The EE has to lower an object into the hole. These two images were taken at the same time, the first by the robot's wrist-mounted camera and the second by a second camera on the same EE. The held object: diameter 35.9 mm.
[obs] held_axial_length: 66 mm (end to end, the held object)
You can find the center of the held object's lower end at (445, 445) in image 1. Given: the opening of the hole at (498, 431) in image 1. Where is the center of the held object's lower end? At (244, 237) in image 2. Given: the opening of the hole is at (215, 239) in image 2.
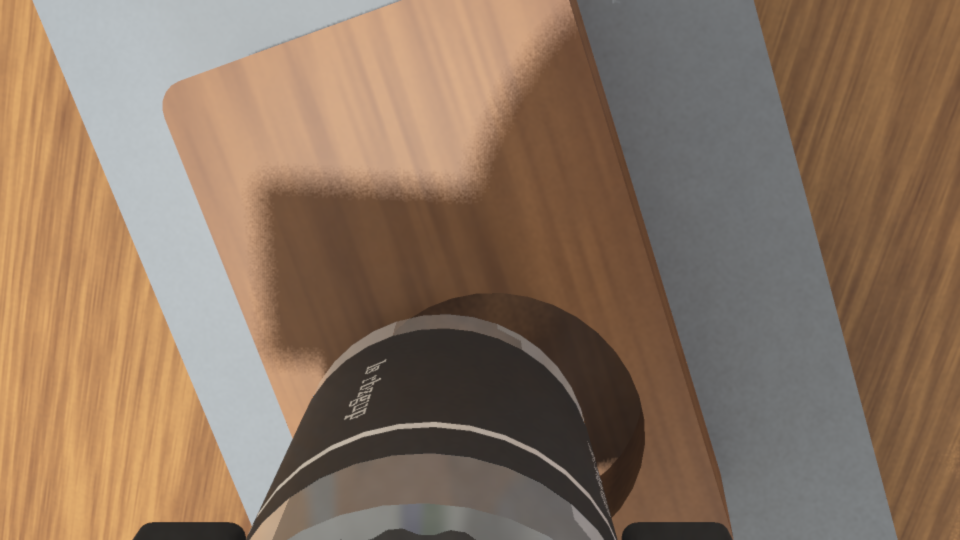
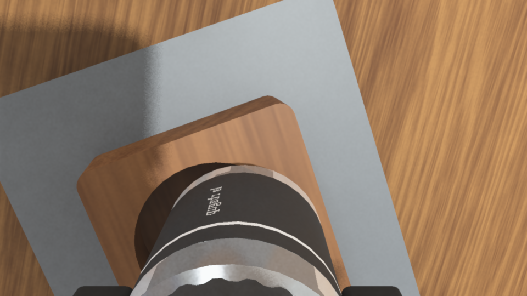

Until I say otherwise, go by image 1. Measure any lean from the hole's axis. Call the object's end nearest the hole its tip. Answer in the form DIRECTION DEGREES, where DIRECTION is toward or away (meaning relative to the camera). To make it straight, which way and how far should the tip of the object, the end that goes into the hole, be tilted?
toward 4.5
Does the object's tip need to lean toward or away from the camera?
It needs to lean toward the camera.
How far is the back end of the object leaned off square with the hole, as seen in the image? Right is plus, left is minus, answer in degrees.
7.3°
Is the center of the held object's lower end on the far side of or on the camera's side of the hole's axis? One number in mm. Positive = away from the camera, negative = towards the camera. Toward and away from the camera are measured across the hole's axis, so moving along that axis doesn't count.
3.1
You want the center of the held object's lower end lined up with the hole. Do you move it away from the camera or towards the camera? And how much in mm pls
Towards, 3.1 mm
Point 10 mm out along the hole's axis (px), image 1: (487, 466)
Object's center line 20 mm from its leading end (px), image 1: (438, 520)
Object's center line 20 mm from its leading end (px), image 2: (240, 277)
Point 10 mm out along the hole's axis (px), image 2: (218, 256)
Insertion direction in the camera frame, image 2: [-0.14, -0.19, 0.97]
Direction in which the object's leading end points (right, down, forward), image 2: [0.00, -0.22, 0.97]
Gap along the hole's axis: 2.5 mm
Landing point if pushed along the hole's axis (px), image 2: (243, 233)
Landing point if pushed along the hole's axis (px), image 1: (448, 436)
